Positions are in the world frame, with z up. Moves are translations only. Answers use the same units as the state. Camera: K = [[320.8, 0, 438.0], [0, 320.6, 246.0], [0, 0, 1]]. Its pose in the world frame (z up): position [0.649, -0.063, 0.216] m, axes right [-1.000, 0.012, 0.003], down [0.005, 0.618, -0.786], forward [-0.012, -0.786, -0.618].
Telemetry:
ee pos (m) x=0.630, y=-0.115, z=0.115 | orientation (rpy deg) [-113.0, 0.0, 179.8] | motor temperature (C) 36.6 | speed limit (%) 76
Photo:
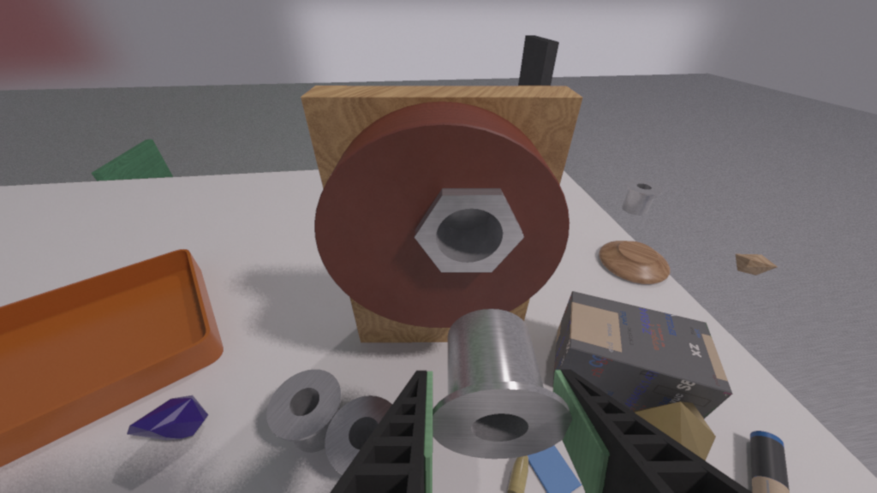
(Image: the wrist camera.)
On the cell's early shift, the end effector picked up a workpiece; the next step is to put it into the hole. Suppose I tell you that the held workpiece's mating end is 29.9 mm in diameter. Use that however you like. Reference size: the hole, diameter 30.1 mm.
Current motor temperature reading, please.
36.6 C
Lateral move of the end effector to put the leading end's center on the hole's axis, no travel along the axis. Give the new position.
x=0.634, y=-0.115, z=0.129
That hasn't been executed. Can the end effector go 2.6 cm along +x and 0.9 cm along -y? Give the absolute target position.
x=0.656, y=-0.124, z=0.115
